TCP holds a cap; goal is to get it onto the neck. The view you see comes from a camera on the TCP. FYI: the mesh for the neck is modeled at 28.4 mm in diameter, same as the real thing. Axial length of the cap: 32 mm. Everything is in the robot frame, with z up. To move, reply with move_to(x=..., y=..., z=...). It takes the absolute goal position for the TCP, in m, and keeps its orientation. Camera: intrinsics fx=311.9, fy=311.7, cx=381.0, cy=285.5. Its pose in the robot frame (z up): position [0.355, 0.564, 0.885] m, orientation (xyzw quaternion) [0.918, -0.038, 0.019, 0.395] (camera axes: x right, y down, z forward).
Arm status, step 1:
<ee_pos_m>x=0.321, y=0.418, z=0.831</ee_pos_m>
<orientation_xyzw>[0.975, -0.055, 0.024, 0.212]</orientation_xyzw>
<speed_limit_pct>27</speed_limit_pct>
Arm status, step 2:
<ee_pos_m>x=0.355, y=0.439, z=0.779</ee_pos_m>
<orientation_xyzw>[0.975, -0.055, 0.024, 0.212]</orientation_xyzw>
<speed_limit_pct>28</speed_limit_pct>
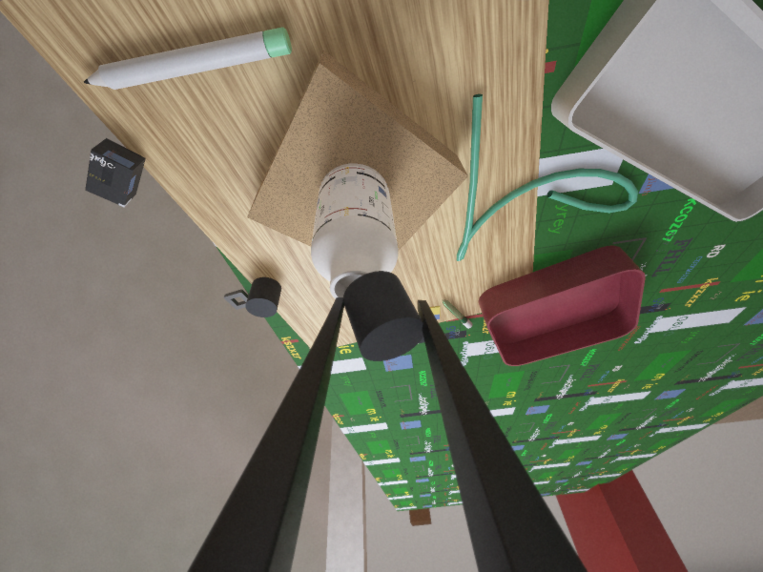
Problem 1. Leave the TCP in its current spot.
move_to(x=0.355, y=0.439, z=0.779)

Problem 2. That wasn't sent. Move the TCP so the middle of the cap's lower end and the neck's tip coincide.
move_to(x=0.345, y=0.435, z=0.771)
